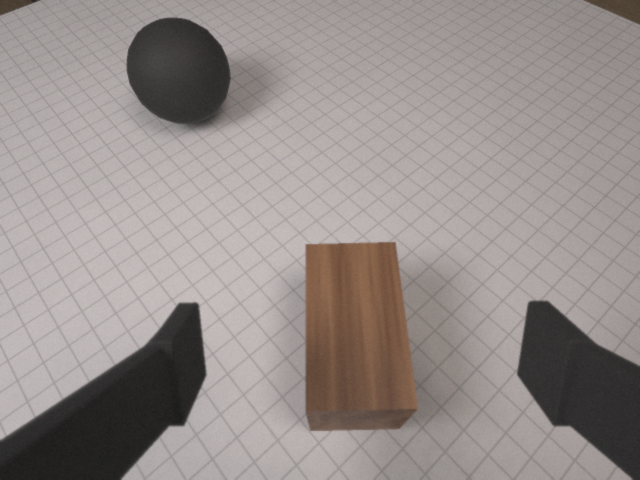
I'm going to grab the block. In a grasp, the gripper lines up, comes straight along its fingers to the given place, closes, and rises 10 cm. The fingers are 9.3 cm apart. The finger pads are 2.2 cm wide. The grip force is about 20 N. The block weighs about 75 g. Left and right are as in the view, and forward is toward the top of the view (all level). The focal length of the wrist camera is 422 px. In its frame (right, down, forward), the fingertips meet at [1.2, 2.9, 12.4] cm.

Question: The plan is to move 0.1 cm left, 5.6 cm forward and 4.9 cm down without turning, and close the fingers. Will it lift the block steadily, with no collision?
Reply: Yes

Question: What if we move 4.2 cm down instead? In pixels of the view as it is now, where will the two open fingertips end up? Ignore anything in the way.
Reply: [231, 377] and [478, 376]

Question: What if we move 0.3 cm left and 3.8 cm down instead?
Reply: [221, 374] and [473, 374]
